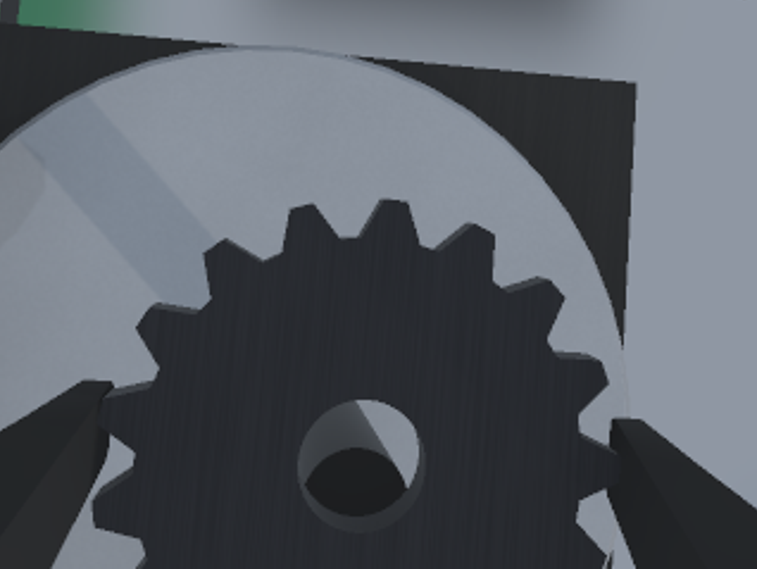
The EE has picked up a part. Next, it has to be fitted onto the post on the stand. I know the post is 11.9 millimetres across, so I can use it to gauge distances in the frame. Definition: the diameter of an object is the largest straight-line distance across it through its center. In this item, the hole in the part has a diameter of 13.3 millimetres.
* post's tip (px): [354, 503]
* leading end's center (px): [358, 453]
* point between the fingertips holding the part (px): [362, 434]
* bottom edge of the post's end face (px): [354, 560]
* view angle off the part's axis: 10 degrees
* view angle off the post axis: 12 degrees
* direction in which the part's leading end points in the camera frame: [-0.11, 0.15, 0.98]

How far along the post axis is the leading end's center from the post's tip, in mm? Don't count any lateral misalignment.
Hard to tell when looking along the axis: about 0 to 16 mm. A look from the side would settle it.
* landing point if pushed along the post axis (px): [356, 449]

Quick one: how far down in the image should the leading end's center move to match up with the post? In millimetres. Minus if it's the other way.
5.8

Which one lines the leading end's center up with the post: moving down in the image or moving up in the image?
down

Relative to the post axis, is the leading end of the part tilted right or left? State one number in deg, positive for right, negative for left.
2

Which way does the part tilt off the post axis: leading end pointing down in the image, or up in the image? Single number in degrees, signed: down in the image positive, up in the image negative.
-1
